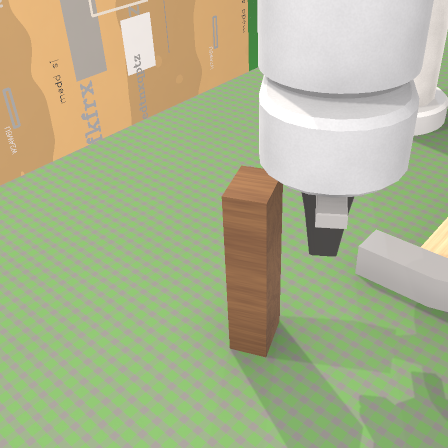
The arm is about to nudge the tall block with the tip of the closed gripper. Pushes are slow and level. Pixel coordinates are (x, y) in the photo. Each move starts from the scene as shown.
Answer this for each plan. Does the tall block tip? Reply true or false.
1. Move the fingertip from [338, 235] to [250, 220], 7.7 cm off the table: true
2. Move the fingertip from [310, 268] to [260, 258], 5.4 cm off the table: true
